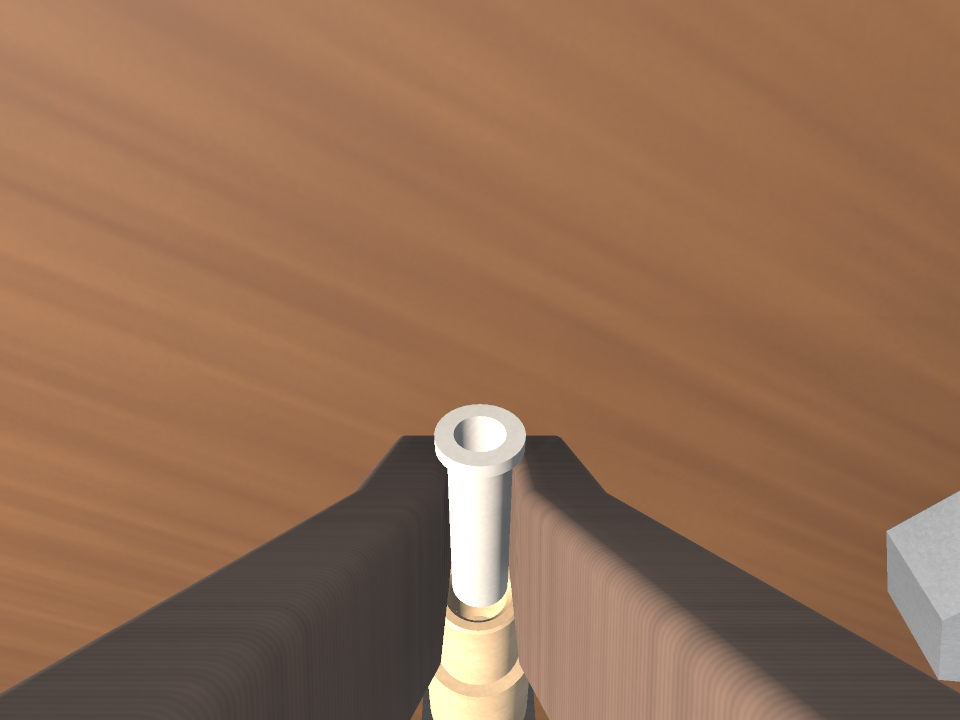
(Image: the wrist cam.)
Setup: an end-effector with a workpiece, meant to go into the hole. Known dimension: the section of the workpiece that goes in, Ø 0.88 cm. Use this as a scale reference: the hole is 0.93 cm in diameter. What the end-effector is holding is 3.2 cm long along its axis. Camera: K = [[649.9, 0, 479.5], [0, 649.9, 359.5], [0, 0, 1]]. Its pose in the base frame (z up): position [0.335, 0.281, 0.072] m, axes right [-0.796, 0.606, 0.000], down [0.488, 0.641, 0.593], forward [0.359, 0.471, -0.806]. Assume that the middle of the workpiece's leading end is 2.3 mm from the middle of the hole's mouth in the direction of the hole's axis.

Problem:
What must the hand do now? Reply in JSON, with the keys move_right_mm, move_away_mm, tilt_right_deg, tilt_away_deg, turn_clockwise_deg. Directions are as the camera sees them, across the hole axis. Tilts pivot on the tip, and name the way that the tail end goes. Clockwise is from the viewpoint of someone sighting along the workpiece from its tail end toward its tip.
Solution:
{"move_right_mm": -0.3, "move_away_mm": 0.0, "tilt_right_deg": 0, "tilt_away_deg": 0, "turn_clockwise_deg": 0}

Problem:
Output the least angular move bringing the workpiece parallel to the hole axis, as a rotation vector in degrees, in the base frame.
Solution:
[0, 0, 0]

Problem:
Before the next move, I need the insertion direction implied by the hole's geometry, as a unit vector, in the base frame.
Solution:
[0.61, 0.80, 0.00]

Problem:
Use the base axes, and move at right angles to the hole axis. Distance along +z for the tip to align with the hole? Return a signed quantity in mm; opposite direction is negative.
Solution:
0.0
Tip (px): (479, 582)
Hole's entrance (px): (478, 591)
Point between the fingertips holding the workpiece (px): (479, 506)
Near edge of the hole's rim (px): (478, 617)
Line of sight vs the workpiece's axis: 35°
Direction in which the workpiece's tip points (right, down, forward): [0.00, 0.81, 0.59]
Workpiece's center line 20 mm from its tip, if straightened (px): (479, 496)
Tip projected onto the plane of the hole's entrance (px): (479, 591)
